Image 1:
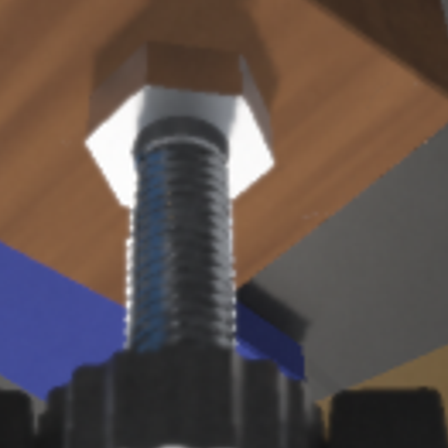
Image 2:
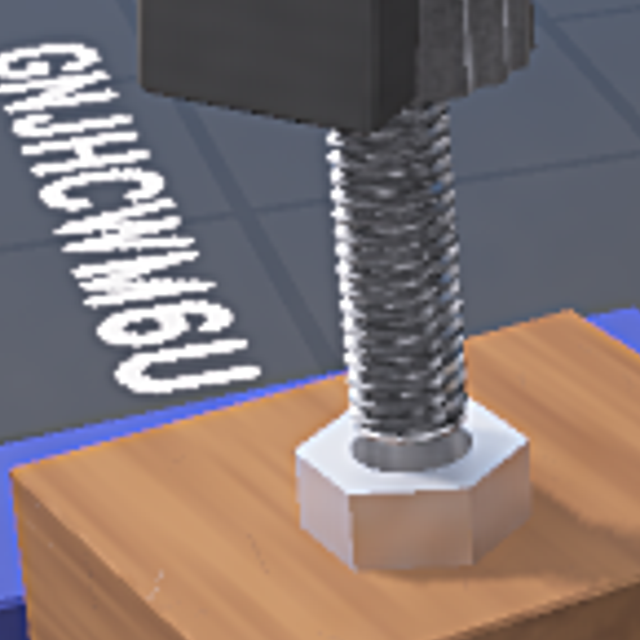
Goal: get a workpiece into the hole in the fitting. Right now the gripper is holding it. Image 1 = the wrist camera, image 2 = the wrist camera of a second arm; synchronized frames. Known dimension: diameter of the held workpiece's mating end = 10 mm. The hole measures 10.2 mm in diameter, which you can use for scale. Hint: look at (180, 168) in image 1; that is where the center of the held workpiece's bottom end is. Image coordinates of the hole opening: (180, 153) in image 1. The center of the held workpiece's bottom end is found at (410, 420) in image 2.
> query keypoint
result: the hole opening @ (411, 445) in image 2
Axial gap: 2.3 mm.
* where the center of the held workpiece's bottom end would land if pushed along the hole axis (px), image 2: (411, 445)
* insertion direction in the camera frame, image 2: [0.04, 0.91, 0.40]

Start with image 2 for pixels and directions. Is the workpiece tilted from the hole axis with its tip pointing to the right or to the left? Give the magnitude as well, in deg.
0 degrees
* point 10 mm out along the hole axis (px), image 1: (180, 224)
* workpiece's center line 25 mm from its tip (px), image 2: (388, 137)
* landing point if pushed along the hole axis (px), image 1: (180, 152)
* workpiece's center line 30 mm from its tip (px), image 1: (181, 413)

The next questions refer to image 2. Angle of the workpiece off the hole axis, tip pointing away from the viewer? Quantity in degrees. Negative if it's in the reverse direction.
0
